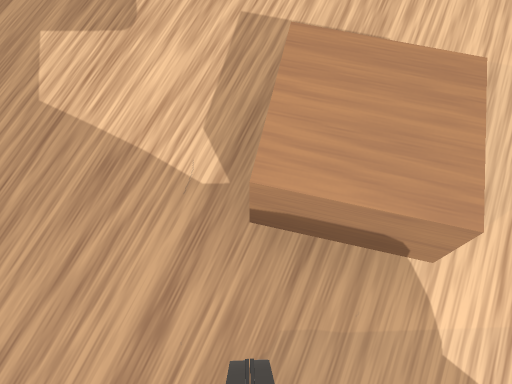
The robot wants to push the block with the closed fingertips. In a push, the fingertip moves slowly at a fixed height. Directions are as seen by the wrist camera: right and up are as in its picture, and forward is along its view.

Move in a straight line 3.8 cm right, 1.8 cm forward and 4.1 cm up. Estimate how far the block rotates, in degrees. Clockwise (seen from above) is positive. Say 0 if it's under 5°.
-20
